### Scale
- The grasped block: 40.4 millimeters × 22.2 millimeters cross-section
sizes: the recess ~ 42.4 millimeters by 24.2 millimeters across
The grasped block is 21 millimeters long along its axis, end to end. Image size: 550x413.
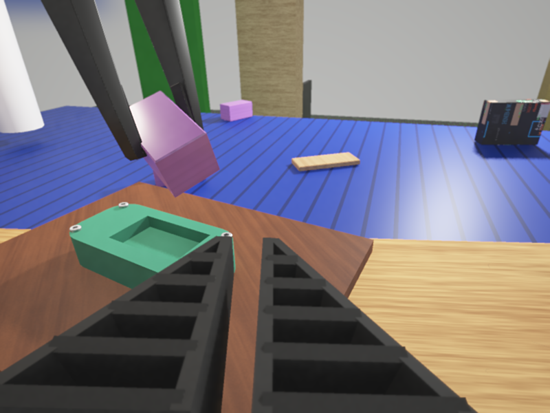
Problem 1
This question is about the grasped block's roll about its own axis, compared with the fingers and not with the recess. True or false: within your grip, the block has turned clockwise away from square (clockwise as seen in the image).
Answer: True

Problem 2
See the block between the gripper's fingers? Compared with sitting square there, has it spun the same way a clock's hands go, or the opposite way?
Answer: It has spun the same way as a clock's hands, by 22°.

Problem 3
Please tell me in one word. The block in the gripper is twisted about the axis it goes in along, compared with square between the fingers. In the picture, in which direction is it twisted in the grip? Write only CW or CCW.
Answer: CW

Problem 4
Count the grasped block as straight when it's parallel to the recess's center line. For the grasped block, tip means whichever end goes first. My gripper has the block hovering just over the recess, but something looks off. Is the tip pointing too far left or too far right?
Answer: Too far right.

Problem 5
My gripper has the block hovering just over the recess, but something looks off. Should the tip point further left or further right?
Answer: Further left.

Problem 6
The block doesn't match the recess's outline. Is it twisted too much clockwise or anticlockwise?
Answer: clockwise

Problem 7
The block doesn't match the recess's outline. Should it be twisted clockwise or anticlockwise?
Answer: anticlockwise

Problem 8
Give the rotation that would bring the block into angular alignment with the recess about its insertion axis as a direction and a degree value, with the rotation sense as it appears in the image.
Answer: anticlockwise 25 deg

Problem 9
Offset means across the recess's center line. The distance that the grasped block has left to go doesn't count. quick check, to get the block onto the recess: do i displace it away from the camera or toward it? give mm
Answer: toward the camera, 3.7 mm

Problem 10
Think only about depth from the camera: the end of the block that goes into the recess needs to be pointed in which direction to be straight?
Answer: Toward the camera

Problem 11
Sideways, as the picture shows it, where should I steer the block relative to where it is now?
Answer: Further left

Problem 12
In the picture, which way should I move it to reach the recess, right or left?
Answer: left
